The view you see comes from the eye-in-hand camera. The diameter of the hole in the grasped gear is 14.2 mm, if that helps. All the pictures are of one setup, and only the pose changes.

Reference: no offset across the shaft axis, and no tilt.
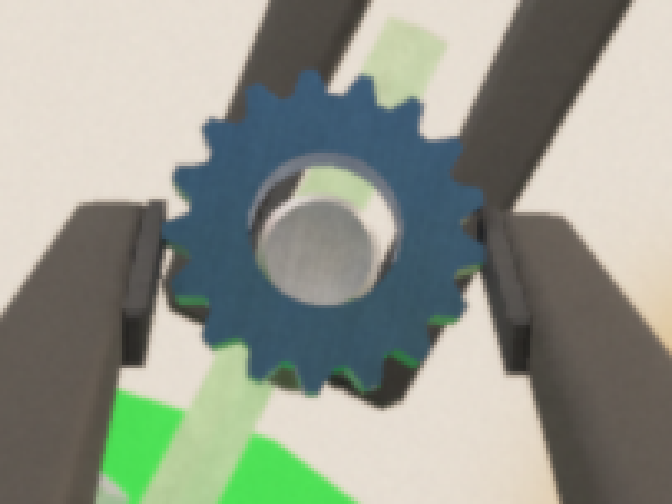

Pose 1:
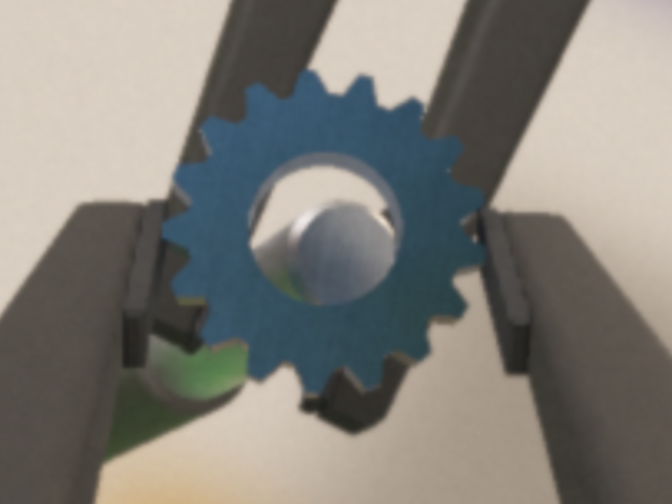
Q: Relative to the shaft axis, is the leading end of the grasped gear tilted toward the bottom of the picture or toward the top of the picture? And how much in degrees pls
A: Up, 6°
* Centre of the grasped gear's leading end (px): [322, 239]
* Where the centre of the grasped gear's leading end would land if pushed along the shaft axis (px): [299, 254]

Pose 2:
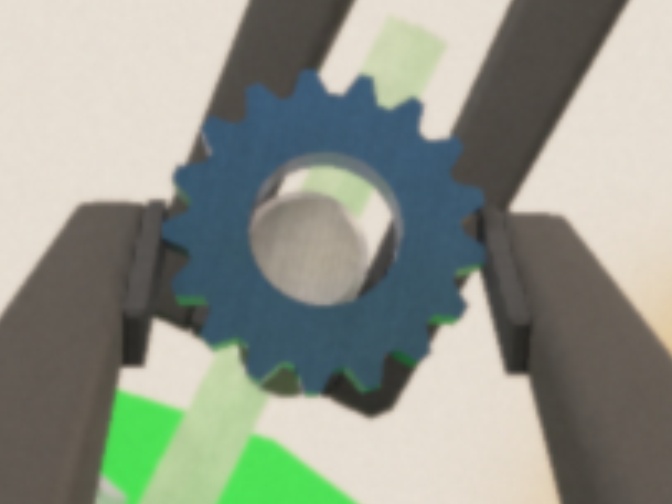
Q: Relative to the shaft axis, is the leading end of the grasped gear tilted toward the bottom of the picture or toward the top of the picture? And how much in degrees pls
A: 0°
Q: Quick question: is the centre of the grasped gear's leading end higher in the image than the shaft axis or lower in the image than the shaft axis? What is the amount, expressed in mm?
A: Higher, 1 mm
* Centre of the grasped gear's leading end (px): [322, 239]
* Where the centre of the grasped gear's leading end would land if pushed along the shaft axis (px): [322, 241]

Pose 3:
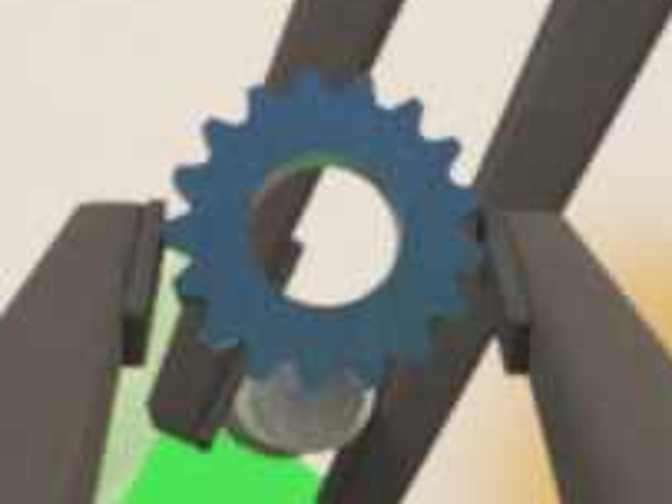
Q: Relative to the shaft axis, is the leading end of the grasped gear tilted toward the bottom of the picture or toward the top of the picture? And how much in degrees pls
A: Down, 2°
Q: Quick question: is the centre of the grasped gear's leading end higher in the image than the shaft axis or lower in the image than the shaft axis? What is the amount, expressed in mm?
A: Higher, 14 mm
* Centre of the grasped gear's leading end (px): [322, 239]
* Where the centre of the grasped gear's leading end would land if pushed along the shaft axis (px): [314, 250]

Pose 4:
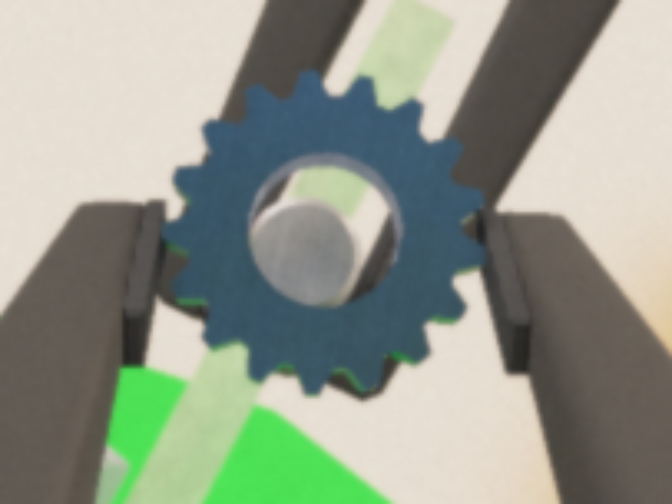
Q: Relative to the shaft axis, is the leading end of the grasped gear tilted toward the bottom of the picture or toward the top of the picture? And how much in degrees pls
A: 0°
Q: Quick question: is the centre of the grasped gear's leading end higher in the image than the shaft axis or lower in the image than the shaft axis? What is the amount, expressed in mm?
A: Lower, 1 mm
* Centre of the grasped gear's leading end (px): [322, 239]
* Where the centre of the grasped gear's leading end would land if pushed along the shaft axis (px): [316, 261]

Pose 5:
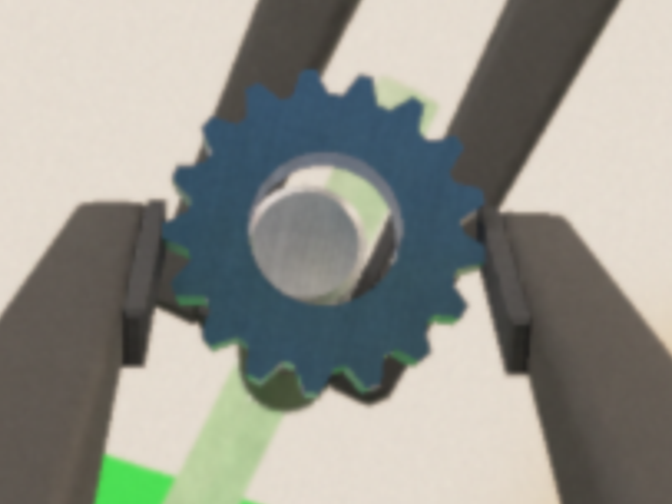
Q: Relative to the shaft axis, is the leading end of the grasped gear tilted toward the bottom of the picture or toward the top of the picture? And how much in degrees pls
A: Up, 2°
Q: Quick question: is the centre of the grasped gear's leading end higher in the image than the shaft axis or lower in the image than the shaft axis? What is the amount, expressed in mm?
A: Lower, 2 mm
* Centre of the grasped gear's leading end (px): [322, 239]
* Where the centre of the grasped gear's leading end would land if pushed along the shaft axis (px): [318, 258]

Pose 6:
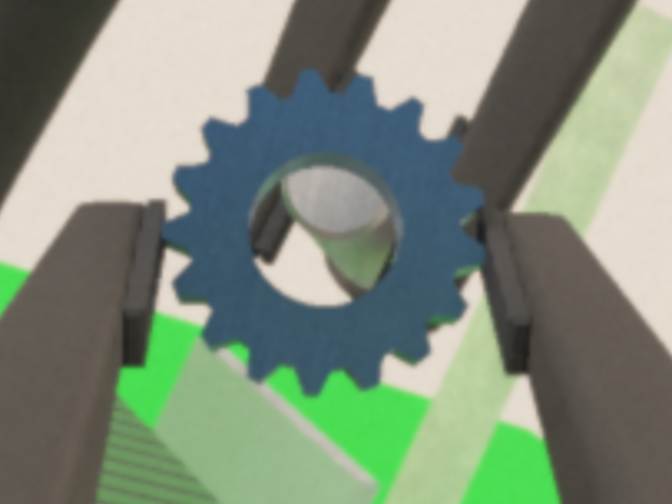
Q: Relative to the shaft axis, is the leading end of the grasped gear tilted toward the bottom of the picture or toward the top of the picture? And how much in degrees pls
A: 0°
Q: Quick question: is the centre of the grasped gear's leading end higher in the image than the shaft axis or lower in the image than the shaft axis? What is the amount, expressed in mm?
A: Lower, 9 mm
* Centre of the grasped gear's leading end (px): [322, 239]
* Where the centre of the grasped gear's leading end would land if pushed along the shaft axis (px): [343, 262]

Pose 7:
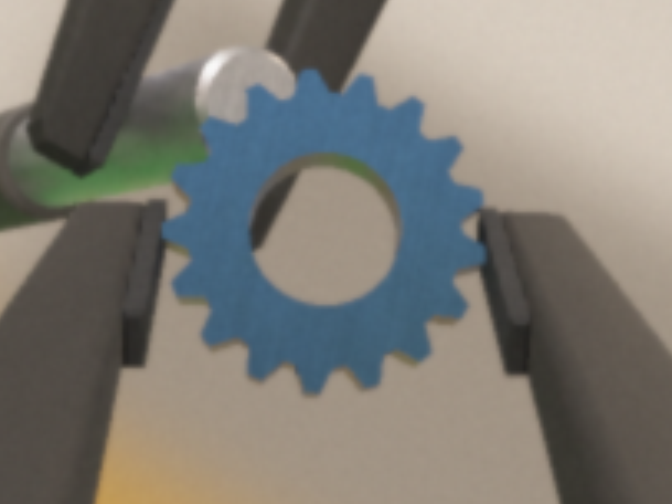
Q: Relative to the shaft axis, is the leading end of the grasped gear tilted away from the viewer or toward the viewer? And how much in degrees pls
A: Away, 28°
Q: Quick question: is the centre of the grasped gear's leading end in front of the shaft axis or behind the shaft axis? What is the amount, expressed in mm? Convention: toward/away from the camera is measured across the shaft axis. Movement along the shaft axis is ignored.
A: In front, 4 mm
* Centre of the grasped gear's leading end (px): [322, 239]
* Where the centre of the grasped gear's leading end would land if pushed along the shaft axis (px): [250, 248]
